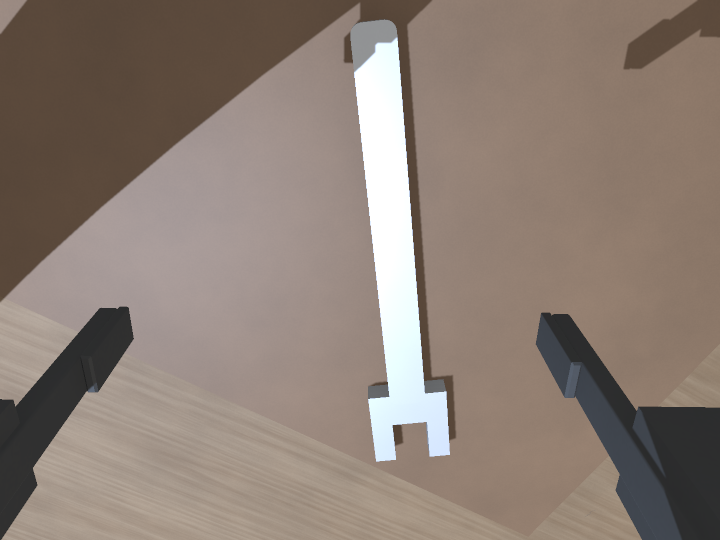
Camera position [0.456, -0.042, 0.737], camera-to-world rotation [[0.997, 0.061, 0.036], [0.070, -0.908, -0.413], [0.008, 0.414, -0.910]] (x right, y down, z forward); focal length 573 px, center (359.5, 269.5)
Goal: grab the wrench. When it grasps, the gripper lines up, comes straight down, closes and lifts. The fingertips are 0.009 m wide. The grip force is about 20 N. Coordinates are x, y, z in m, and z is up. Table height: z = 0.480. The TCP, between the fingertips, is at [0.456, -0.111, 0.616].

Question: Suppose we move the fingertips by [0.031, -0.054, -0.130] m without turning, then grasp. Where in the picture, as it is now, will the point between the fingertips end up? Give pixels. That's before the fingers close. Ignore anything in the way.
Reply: [400, 290]

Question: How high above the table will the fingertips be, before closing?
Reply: 0.006 m

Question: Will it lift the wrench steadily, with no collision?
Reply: Yes.

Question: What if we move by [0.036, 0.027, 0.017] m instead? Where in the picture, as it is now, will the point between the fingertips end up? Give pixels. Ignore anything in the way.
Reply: [524, 262]

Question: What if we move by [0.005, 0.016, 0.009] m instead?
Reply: [363, 282]

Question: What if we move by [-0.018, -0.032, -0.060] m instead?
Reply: [285, 315]

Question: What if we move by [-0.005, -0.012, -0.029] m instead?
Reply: [320, 311]
